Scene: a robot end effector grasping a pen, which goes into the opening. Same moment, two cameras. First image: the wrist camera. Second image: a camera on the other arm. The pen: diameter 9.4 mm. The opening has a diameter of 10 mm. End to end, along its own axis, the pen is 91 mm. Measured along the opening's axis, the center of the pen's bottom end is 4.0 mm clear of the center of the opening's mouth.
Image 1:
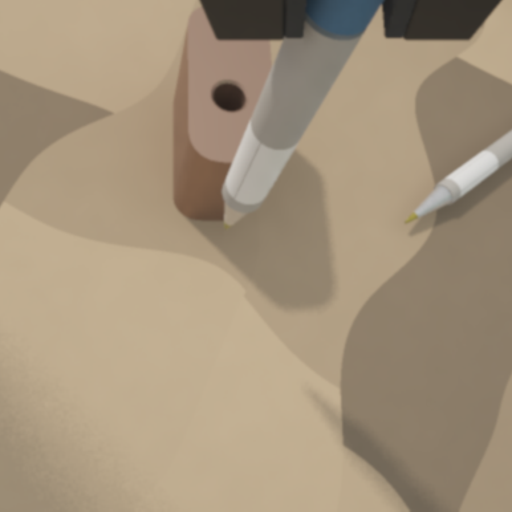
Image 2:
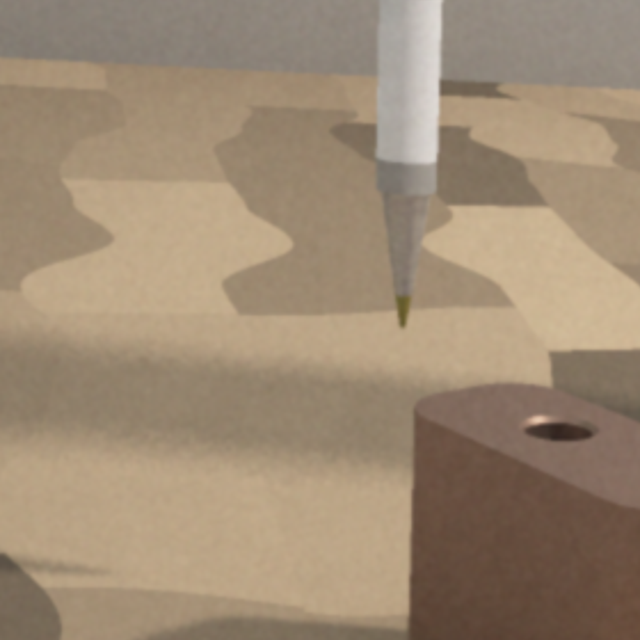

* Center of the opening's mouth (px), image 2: [558, 428]
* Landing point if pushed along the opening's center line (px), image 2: [402, 351]
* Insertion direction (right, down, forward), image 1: [-0.26, 0.41, 0.88]
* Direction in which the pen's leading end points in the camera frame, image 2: [-0.09, 0.94, 0.32]
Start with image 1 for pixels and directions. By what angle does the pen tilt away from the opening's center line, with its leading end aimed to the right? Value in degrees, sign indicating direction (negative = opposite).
0
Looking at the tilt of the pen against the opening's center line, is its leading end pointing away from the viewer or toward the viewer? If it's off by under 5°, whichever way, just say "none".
none
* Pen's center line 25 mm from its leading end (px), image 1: [245, 188]
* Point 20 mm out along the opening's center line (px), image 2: [566, 294]
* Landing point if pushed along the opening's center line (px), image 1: [223, 232]
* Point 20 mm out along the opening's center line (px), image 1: [244, 53]
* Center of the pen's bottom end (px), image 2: [402, 327]
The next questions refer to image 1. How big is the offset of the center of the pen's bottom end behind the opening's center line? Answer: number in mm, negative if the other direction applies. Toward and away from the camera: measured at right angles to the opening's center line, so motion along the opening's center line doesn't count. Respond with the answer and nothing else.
-41.5
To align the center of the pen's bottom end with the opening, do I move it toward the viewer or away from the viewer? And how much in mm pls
41.5 mm away
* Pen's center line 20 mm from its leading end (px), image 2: [405, 205]
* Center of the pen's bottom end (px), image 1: [226, 227]
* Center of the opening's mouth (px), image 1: [230, 95]
